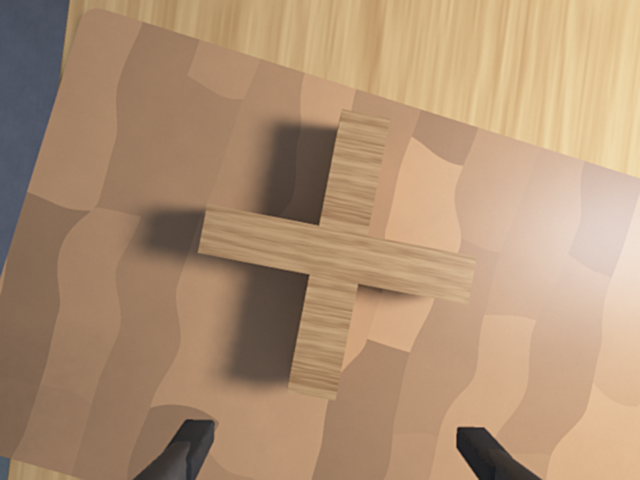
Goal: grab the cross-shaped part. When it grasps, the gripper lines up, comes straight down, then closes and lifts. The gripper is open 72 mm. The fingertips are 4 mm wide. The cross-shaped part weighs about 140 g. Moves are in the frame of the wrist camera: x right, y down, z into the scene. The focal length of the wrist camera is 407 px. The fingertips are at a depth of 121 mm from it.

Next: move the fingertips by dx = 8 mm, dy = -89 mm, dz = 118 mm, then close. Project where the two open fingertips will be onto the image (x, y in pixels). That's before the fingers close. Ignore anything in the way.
(280, 184) and (402, 189)

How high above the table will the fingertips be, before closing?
5 mm

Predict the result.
It's held firmly, and lifts cleanly.
